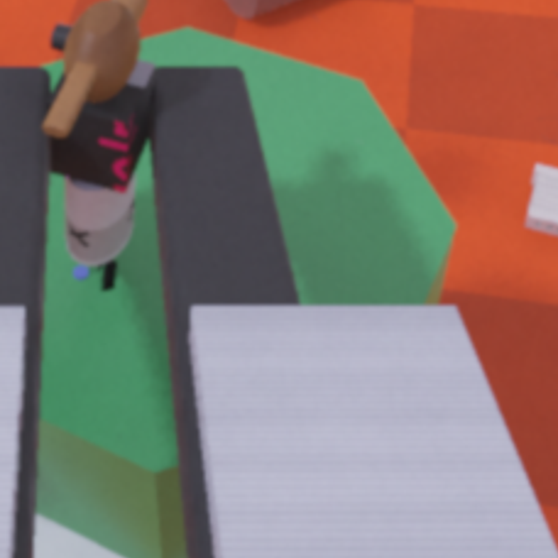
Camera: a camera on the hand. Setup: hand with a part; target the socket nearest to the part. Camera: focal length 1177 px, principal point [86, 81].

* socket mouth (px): [109, 274]
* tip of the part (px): [99, 259]
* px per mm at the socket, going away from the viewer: 6.4
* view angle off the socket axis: 35°
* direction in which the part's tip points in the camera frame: [0.00, 0.70, 0.72]
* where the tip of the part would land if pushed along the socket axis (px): [100, 268]

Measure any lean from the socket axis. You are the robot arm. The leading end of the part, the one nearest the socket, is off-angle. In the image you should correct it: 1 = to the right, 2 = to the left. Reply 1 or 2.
1

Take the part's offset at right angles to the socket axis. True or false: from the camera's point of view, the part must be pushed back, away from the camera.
False

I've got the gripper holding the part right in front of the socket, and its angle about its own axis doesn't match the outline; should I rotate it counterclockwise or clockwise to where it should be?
Rotate it 14° counterclockwise.

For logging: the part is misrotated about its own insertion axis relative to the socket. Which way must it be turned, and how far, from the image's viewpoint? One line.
counterclockwise 14 degrees

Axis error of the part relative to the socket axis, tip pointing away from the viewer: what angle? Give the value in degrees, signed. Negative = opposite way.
1
